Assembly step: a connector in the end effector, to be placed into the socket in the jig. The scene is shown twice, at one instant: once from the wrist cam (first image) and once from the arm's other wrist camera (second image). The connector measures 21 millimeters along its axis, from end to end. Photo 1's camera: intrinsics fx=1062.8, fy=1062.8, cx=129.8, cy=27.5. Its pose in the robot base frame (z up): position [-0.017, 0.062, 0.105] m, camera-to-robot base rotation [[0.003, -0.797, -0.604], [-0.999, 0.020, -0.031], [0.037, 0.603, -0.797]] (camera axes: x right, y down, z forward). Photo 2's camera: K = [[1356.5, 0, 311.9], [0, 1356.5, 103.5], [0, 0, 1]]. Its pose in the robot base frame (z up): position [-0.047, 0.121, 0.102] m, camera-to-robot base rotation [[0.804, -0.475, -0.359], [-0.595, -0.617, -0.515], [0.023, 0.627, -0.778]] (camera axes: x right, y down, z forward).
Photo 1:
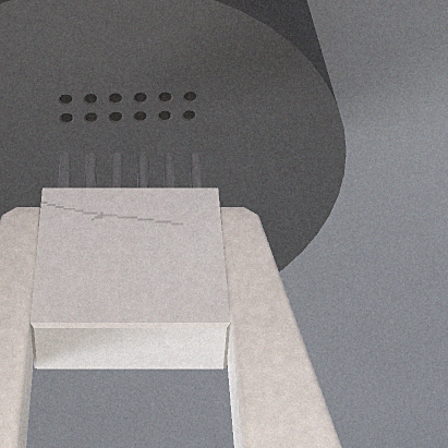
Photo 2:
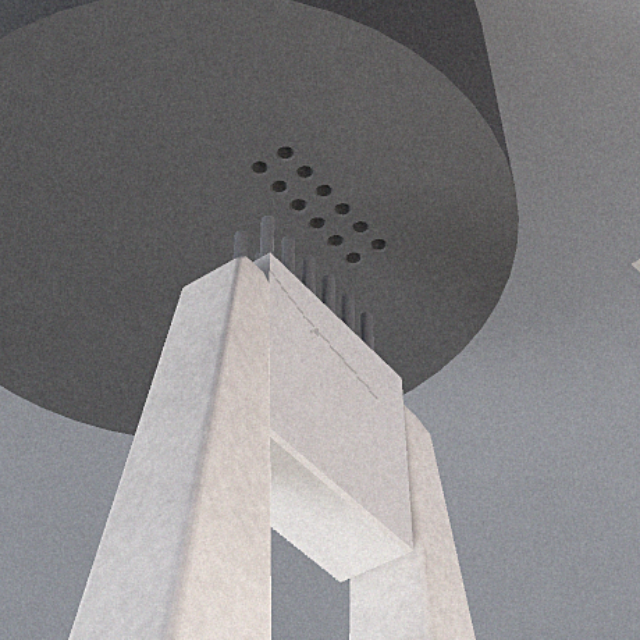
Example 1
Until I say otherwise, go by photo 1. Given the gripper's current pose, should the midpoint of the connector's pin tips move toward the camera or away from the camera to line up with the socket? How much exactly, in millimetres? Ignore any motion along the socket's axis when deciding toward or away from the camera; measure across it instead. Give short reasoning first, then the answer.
Photo 1: tip at (130,165), socket at (128,108)
Photo 2: tip at (305,276), socket at (320,208)
Let g be the gap along the axis, d the offset away from photo 1's camera, and s the offset to the right in photo 1
s ≈ -0.1 mm
In photo 1 it looks 5.6 mm out along the axis: 0.66 g + 0.75 d = 5.6
In photo 2 it looks -1.4 mm across the axis (right is positive): -0.8 d + 0.6 s = -1.4
Solving: g = 6.6 mm, d = 1.7 mm
=> toward, 1.7 mm
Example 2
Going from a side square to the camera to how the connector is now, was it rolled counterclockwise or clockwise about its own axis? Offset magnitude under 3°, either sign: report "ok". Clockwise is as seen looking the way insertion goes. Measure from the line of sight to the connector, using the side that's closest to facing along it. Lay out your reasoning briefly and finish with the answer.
Across its tip, its midline runs from (65,165) to (194,165)
Square to the camera, that would run from (65,165) to (194,165)
So it's rolled about 0°
=> ok
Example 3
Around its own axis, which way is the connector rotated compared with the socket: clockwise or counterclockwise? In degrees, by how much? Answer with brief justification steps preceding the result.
Across its tip, its midline runs from (65,165) to (194,165)
Matched to the socket, that would run from (65,165) to (194,165)
So it's rolled about 0°
=> 0°
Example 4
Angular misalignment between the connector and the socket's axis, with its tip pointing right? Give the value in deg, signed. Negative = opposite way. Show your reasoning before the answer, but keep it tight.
Tip at (130,165)
20 mm back along its center line: (130,334)
If it were straight, that would be at (139,334)
The difference has a component of 8.9 px left
At about 11.95 px/mm, that's 8.9 / 11.95 = 0.7 mm
Its back end leans asin(0.7 / 20) = 2° that way, so its tip points right
=> 2
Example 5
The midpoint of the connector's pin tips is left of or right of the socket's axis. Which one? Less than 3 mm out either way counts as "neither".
neither
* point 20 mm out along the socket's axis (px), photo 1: (136,259)
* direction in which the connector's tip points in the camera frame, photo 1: [0.00, -0.60, 0.80]
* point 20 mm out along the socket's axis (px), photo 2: (328,407)
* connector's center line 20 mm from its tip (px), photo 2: (304,492)
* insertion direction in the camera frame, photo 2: [-0.02, -0.63, 0.78]
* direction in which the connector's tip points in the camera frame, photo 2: [0.00, -0.60, 0.80]
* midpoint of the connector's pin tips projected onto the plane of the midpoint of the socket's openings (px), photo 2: (303,217)
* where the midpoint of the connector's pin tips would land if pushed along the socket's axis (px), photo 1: (127,120)
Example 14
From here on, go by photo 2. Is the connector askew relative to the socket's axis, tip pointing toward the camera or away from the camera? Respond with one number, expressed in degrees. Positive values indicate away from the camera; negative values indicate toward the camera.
2
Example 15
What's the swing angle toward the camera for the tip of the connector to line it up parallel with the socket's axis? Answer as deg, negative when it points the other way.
2
